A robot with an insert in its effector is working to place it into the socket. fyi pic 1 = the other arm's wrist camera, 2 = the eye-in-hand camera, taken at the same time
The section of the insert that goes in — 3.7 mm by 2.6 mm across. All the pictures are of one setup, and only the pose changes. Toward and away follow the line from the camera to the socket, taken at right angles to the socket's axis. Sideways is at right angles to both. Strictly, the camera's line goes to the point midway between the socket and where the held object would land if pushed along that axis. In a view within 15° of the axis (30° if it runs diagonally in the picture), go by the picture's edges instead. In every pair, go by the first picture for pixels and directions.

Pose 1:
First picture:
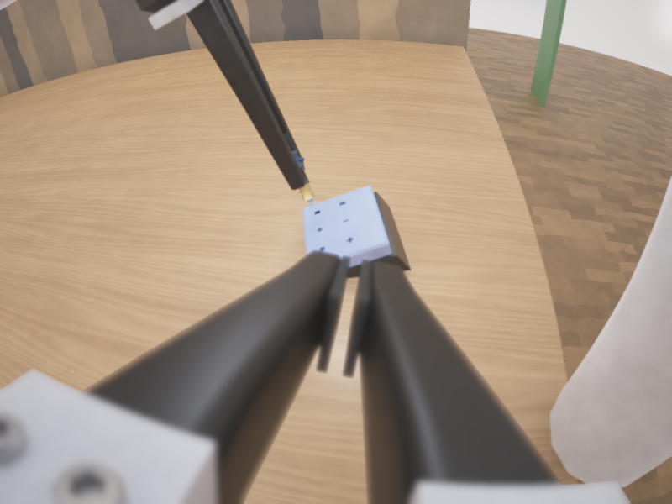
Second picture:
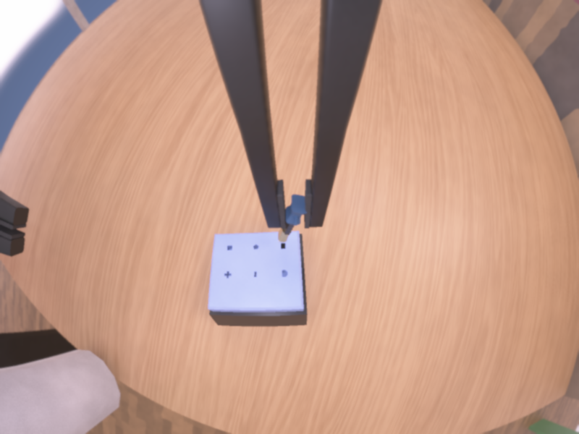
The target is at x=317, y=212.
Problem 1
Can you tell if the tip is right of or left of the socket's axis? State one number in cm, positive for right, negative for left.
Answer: -0.04
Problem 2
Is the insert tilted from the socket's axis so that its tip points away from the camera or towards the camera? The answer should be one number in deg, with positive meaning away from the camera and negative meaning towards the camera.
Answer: -17
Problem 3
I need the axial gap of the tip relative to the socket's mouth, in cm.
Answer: 0.83 cm

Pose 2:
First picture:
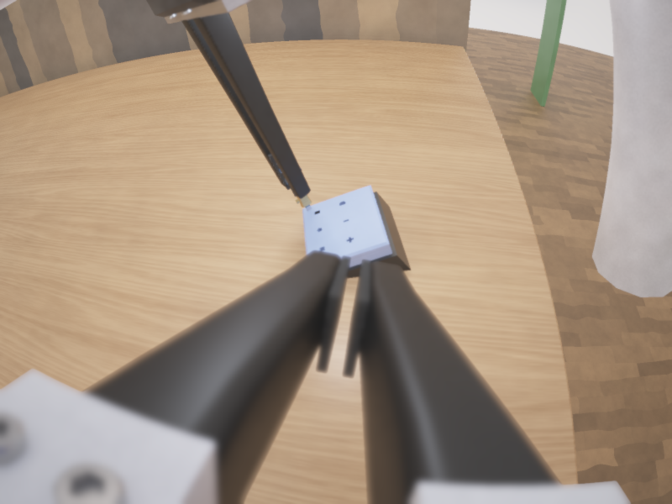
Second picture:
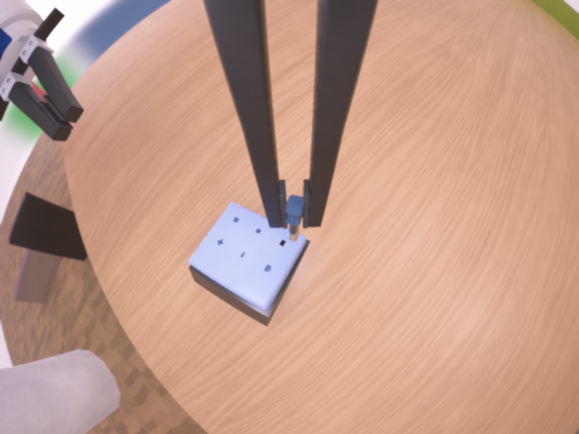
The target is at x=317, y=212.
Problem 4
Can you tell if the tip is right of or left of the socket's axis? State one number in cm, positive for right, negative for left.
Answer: -0.37
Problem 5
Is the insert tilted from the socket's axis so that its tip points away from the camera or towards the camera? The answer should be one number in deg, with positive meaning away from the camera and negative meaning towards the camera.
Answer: -1
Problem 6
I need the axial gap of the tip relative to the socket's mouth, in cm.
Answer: 0.10 cm

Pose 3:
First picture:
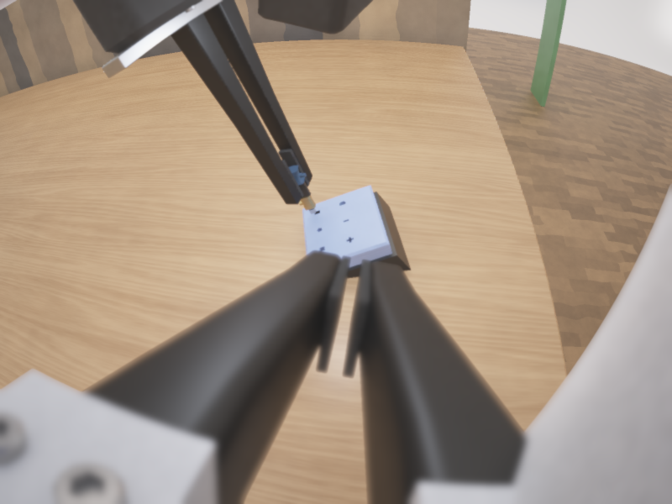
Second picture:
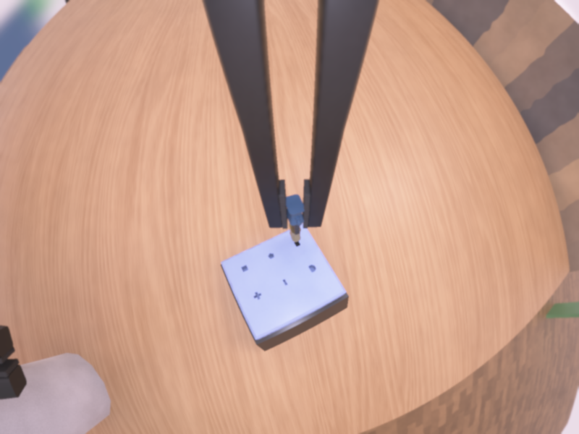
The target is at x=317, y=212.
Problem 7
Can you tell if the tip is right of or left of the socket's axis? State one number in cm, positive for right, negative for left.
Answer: -0.22
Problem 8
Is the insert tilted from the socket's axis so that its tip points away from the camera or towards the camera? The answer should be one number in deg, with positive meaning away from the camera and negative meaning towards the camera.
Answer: -1
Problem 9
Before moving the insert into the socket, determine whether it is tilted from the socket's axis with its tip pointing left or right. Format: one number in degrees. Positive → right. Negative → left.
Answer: 1
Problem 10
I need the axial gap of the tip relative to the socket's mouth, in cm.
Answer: 0.12 cm

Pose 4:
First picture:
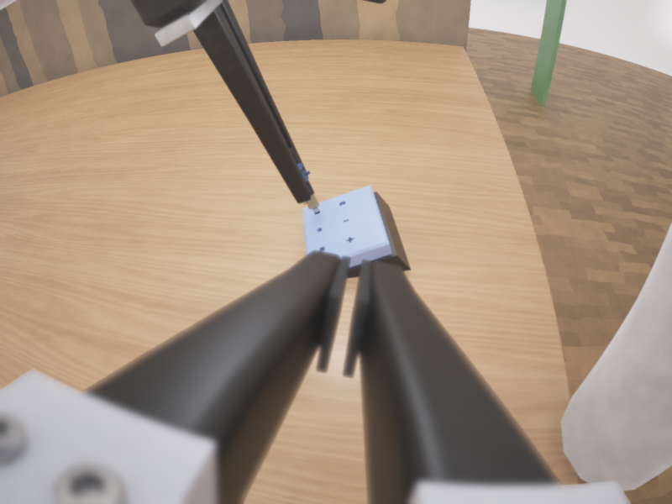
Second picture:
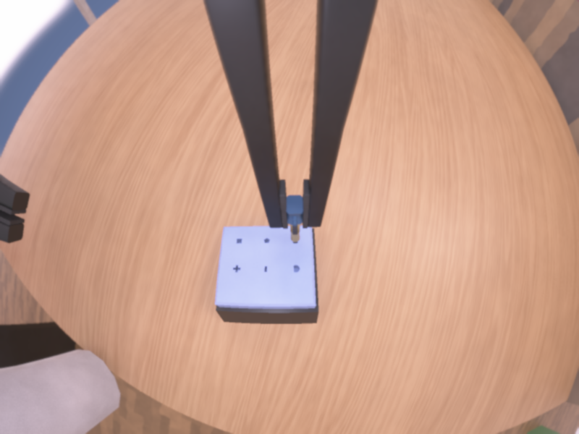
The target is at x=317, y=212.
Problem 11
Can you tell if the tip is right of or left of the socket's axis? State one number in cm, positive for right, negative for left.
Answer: 0.00
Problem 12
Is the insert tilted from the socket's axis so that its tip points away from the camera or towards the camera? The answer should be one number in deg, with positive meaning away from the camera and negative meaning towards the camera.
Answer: 0
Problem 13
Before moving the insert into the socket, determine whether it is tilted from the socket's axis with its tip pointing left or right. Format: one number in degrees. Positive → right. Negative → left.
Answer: 0
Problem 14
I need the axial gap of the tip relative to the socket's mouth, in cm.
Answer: 0.13 cm

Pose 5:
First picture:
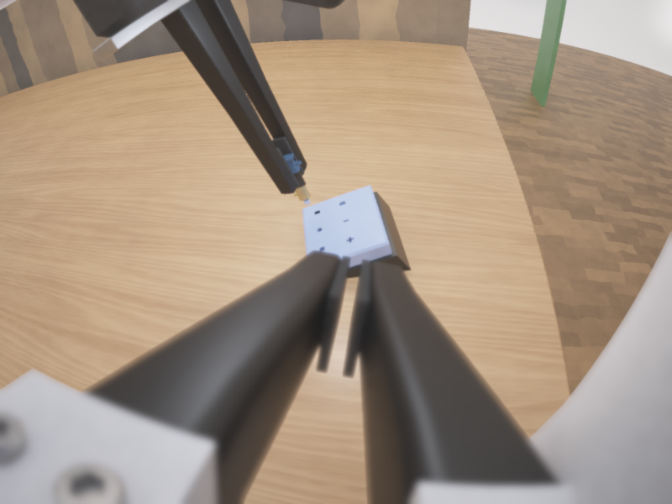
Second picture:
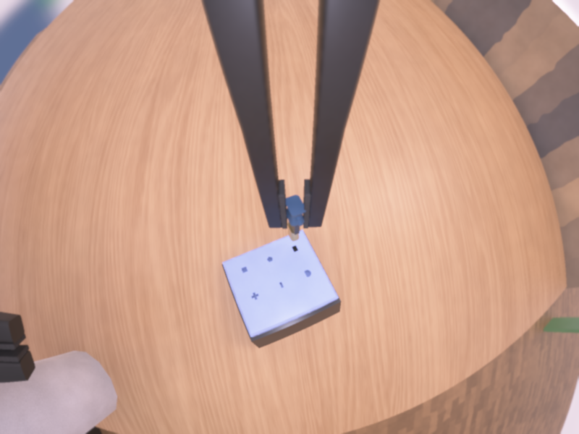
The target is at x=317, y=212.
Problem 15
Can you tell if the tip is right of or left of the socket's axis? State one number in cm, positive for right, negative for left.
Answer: -0.26
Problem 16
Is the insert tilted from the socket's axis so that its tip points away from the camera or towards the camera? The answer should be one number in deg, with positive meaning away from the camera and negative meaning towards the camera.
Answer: -1
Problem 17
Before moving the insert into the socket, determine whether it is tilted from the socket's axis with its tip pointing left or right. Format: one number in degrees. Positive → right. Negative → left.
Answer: -1
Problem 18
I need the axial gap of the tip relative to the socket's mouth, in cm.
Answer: 0.98 cm
